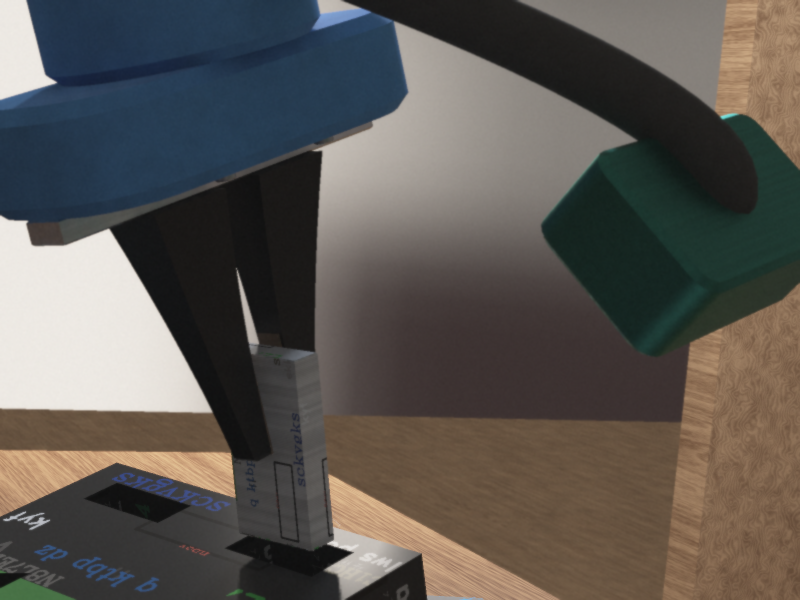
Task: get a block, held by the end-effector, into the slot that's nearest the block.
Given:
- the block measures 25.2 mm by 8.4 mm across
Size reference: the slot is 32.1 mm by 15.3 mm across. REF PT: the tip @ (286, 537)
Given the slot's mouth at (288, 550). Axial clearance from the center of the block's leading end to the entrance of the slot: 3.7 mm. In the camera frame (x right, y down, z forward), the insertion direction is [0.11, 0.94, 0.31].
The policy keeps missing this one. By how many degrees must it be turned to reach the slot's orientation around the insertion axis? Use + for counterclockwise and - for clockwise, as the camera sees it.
-3.5°

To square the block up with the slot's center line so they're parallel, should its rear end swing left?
Yes

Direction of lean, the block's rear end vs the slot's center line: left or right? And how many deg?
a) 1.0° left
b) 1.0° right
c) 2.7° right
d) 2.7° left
c

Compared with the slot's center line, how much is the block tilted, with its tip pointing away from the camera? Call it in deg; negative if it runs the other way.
-3.9

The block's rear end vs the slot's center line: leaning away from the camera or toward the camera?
Away

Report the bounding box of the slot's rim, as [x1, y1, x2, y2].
[224, 525, 354, 576]

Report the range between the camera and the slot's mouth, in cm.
46.7 cm

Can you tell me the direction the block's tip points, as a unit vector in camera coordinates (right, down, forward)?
[0.07, 0.97, 0.24]

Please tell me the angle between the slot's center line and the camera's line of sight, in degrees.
64.9°

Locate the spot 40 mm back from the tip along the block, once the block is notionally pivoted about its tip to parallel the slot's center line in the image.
(264, 390)

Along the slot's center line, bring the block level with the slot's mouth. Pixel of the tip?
(288, 550)
